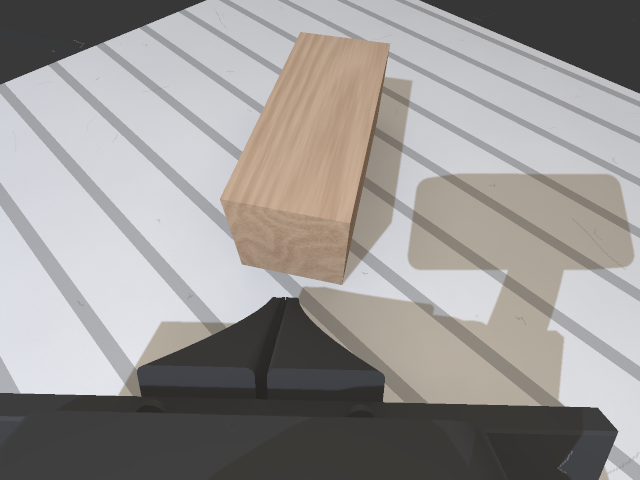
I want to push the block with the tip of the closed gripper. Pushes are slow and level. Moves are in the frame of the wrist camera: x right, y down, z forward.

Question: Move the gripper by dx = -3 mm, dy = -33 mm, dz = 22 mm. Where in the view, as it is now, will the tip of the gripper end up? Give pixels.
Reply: (282, 211)

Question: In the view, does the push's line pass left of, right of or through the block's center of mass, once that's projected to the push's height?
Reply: Left of it

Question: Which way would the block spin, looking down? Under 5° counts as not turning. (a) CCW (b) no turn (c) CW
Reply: c

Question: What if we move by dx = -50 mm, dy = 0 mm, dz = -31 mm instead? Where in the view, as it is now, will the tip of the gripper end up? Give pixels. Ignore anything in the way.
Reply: (33, 349)

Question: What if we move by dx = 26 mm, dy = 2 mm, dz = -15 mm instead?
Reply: (382, 340)

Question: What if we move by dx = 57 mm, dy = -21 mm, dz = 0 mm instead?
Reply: (480, 248)
